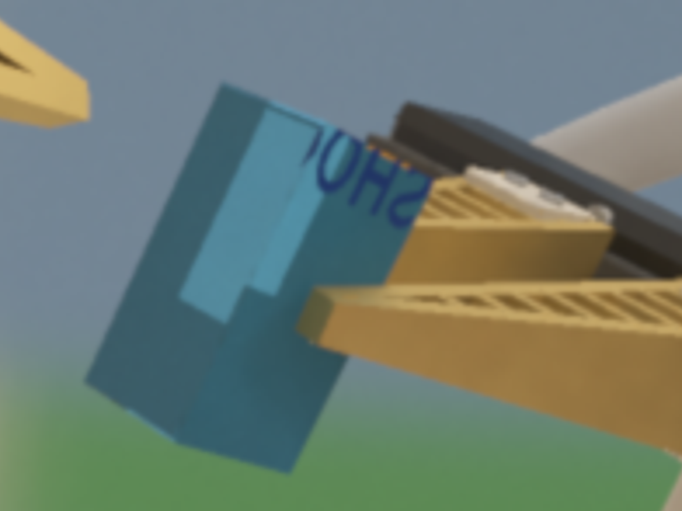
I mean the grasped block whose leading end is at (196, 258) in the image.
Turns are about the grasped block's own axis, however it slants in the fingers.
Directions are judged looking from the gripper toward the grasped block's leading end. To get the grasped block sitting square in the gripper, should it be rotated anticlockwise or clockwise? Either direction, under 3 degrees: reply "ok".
Anticlockwise
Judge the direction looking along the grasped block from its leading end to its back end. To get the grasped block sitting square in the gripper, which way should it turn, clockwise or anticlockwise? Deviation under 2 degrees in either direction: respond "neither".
Clockwise
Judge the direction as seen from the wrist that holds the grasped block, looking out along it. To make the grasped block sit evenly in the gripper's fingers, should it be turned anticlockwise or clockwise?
Anticlockwise
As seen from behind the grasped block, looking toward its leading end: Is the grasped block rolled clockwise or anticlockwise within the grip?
Clockwise
